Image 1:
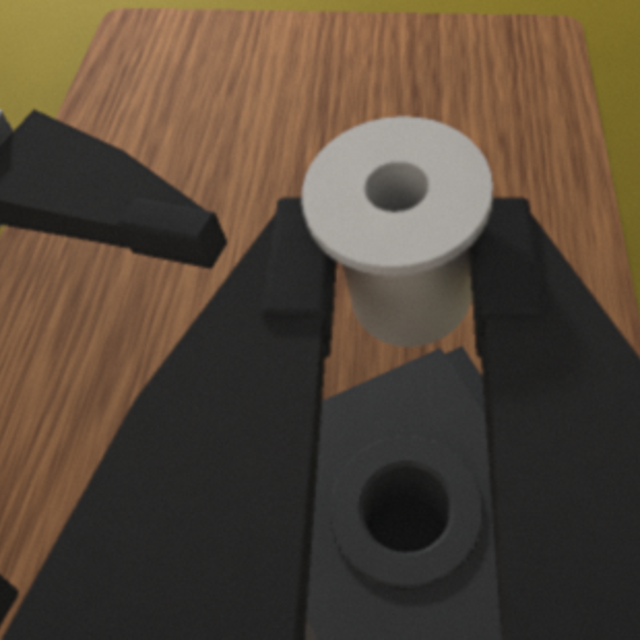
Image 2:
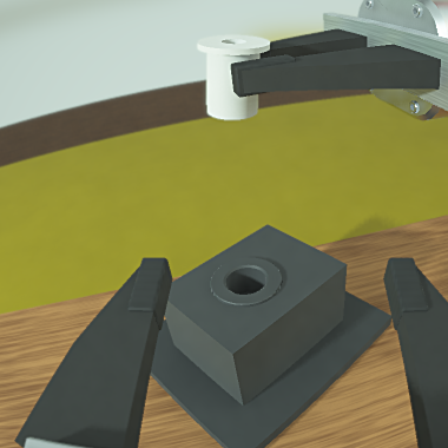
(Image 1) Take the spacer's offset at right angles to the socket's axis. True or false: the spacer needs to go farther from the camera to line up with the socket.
True

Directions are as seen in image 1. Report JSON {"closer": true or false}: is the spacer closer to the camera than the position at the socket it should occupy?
{"closer": true}

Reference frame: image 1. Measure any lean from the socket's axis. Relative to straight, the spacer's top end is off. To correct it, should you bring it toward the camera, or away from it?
away

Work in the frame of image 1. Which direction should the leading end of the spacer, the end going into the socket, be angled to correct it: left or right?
left

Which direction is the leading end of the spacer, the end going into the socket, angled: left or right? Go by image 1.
right

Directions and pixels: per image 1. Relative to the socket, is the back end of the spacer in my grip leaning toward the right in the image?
No
